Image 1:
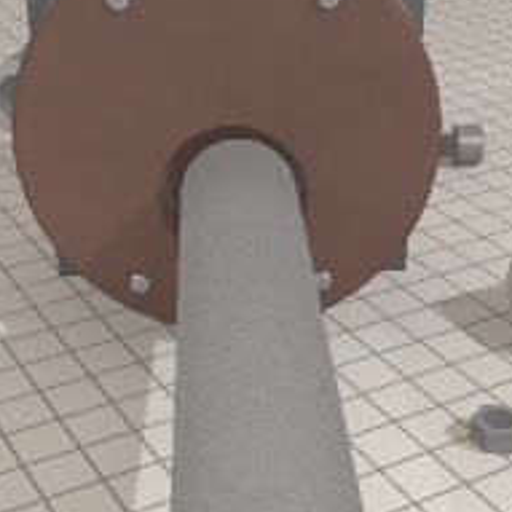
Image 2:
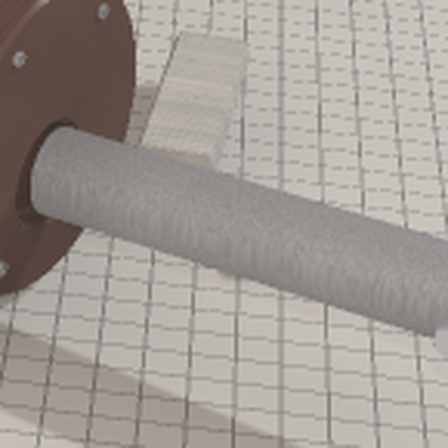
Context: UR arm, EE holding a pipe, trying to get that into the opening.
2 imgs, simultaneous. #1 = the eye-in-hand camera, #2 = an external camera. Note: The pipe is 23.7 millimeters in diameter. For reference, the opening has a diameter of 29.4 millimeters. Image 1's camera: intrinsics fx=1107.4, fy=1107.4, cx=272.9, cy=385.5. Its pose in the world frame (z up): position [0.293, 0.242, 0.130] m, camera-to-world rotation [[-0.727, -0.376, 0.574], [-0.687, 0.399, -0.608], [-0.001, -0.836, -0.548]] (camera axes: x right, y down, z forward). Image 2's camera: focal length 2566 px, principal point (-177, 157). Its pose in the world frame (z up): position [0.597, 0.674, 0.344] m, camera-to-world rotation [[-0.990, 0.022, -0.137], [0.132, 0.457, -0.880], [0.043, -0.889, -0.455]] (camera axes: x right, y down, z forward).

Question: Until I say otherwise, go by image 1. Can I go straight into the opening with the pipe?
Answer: No. Swing the pipe's tail end 2° to the far side, pivoting on its tip. Then slide it straight in.
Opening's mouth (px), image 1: (232, 198)
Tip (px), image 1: (238, 194)
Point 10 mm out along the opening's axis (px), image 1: (232, 218)
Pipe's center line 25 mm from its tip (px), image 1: (242, 243)
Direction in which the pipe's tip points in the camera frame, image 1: [-0.06, -0.51, 0.86]
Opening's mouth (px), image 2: (48, 174)
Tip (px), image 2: (54, 170)
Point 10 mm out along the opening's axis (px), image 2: (81, 186)
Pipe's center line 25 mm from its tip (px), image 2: (137, 196)
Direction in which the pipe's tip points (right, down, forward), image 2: [-0.81, -0.26, 0.52]
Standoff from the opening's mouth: 1 mm
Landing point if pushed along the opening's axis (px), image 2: (51, 169)
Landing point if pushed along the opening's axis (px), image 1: (238, 193)
